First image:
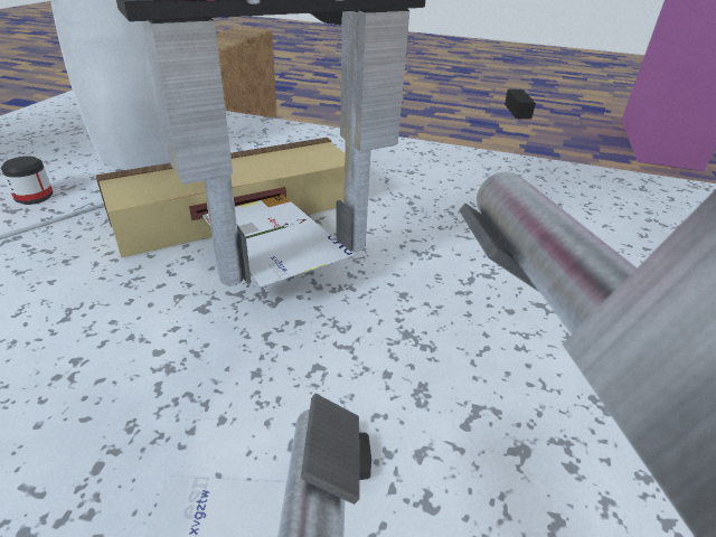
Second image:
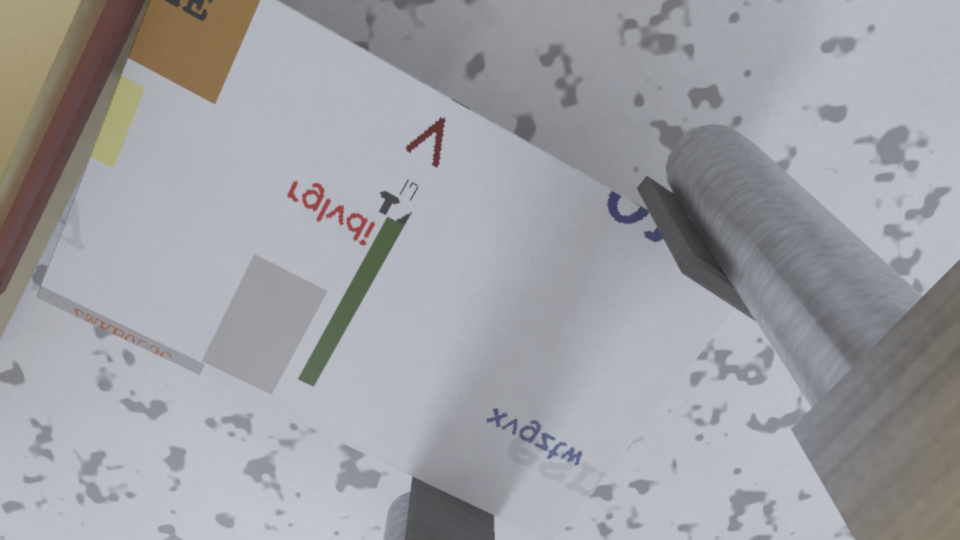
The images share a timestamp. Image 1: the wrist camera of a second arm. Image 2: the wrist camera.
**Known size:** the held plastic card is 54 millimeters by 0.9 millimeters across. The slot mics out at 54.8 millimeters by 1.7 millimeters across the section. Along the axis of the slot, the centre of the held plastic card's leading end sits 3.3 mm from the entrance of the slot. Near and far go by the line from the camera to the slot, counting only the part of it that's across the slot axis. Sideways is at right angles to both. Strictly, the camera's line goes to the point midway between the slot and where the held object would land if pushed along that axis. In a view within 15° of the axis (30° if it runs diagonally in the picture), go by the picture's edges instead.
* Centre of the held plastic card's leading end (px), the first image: (244, 205)
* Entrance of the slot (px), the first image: (240, 203)
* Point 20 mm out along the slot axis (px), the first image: (250, 218)
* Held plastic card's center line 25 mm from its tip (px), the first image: (260, 221)
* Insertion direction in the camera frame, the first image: [-0.48, -0.53, 0.70]
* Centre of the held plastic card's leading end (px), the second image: (98, 134)
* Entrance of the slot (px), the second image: (72, 128)
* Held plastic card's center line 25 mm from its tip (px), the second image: (273, 224)
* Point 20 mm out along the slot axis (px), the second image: (211, 208)
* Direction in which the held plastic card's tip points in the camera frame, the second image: [-0.87, -0.46, -0.17]
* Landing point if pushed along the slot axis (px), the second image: (75, 120)
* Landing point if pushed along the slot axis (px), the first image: (242, 202)
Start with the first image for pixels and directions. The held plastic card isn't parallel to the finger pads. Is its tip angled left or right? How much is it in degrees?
4° left
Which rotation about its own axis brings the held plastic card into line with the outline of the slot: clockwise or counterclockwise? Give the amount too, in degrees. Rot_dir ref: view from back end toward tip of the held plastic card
0°
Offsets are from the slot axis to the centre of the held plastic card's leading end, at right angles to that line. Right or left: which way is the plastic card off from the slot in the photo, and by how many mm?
Right, 1.3 mm
